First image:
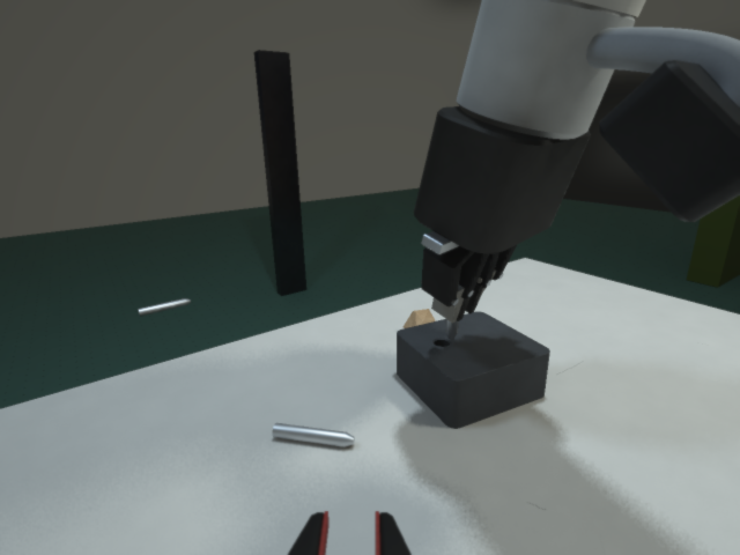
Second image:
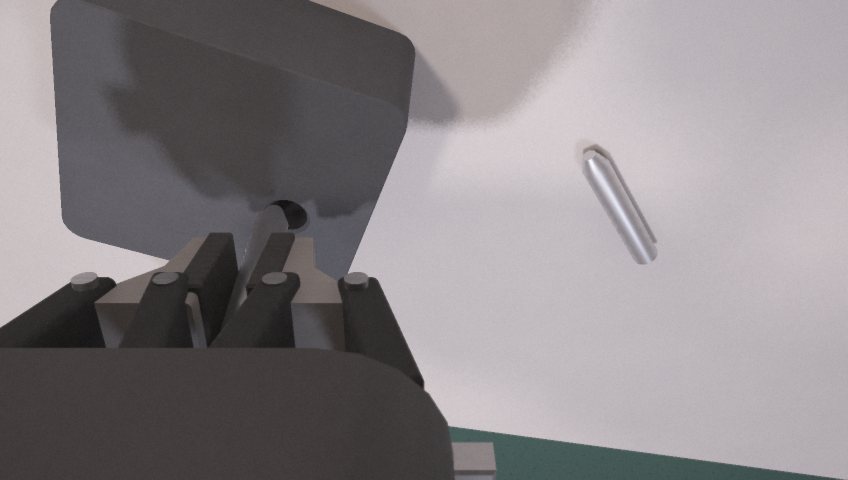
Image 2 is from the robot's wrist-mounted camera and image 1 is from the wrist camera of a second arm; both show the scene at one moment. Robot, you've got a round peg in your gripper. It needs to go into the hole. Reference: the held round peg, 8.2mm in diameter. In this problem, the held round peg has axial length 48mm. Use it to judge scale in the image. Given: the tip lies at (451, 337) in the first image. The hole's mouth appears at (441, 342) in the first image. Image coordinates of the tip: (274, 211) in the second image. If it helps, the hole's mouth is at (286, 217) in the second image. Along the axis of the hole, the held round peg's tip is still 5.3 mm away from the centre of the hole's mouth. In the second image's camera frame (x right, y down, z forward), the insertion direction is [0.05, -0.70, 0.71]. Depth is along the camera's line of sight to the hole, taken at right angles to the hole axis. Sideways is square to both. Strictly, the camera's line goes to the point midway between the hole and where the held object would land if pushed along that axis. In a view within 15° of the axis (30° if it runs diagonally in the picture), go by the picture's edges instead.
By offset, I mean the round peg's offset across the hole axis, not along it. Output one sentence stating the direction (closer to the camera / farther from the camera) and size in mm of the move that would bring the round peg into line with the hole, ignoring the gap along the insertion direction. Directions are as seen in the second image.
Move it 6.1 mm farther from the camera.

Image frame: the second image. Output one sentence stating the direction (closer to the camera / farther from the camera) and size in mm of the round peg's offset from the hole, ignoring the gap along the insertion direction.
The round peg is 6.1 mm closer to the camera.

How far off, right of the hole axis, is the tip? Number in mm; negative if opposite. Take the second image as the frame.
-3.2

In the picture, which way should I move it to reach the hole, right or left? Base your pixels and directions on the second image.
right

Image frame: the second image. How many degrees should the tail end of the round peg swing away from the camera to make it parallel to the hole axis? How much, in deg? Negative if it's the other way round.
+4

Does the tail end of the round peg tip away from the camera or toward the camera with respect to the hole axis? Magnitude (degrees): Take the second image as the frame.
Toward, 4°

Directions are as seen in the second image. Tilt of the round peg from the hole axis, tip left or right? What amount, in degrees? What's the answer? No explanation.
Left, 1°
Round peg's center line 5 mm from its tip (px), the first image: (451, 331)
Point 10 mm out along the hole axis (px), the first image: (442, 328)
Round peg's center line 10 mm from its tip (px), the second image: (267, 237)
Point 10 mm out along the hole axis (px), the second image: (278, 243)
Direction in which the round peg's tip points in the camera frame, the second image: [0.00, -0.66, 0.75]
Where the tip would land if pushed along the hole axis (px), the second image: (279, 197)
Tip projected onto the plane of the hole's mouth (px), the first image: (450, 345)

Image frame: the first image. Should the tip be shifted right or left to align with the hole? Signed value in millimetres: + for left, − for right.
+6.1

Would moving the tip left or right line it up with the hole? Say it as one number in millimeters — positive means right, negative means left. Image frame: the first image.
-6.1
